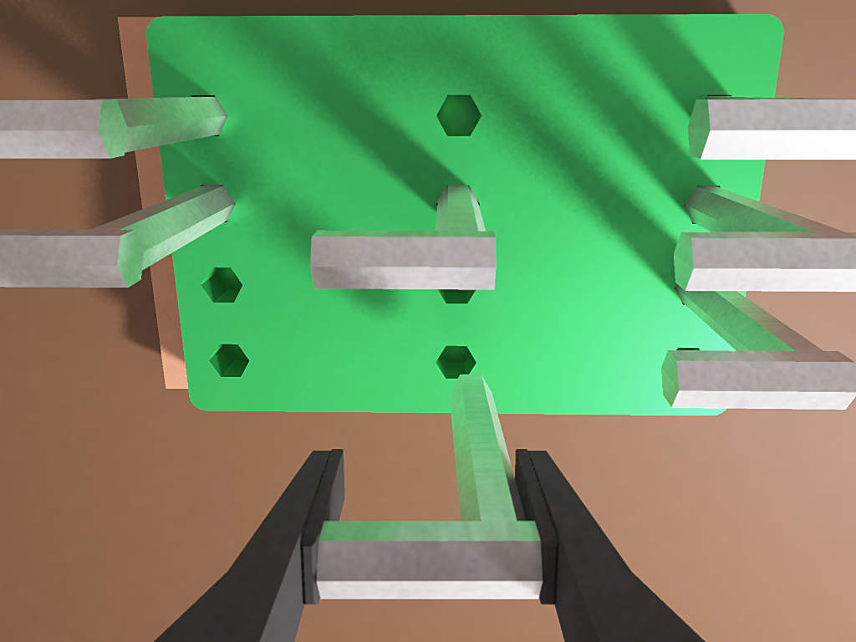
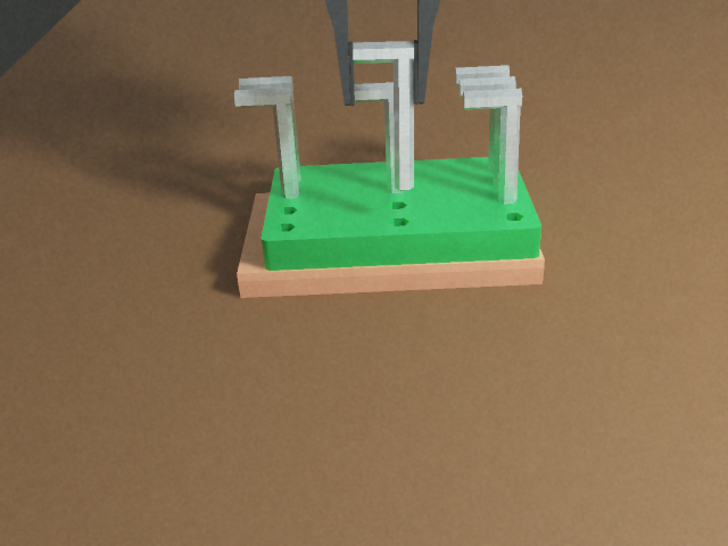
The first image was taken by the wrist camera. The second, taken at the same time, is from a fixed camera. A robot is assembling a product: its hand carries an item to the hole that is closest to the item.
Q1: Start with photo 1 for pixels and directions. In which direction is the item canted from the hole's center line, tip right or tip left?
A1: Left

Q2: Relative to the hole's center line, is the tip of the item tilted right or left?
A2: Left

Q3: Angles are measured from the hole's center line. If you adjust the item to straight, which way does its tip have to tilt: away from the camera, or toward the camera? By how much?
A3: Toward the camera, 5 degrees

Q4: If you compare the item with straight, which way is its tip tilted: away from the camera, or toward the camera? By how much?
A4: Away from the camera, 5 degrees
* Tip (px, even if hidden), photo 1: [470, 391]
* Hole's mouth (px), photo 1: [456, 362]
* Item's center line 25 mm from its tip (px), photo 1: [479, 441]
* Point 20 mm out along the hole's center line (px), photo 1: [457, 401]
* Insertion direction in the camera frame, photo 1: [0.02, -0.31, 0.95]
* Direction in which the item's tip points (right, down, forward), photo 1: [0.00, -0.21, 0.98]
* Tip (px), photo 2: [404, 188]
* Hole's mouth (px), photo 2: [399, 222]
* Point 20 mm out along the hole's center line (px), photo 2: [398, 180]
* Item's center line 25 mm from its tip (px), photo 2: [403, 132]
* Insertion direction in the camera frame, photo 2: [0.05, 0.87, 0.49]
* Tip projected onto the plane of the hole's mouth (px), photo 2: [405, 221]
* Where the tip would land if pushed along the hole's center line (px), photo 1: [468, 361]

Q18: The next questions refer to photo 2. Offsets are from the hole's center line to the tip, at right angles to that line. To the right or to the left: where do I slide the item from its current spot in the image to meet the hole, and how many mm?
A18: To the left, 2.6 mm

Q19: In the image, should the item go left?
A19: Yes
